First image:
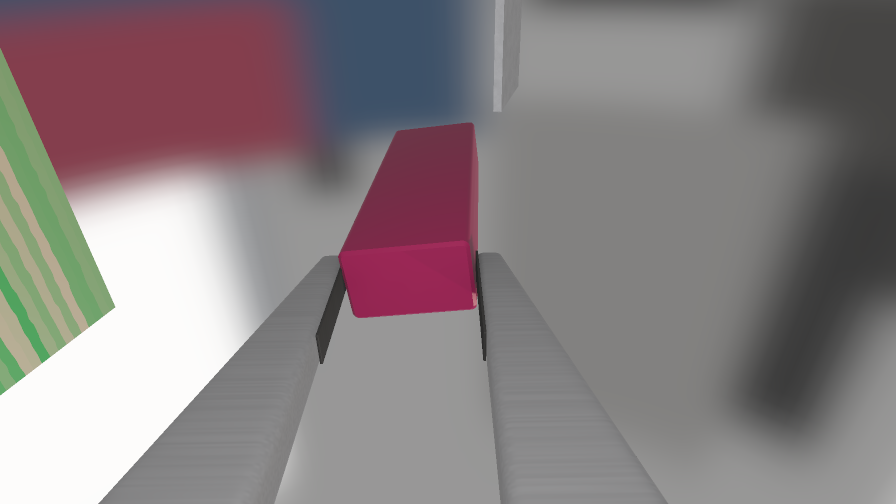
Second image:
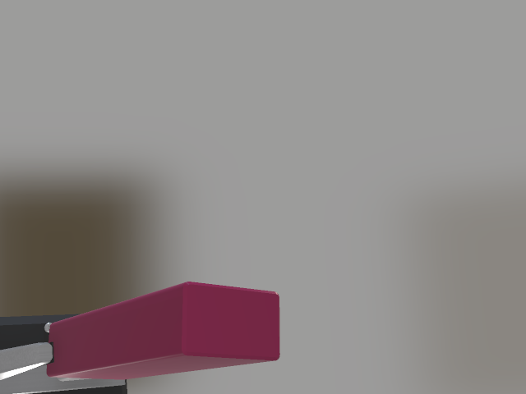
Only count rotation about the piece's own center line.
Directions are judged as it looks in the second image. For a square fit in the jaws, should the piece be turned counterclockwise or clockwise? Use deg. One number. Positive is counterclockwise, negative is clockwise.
6
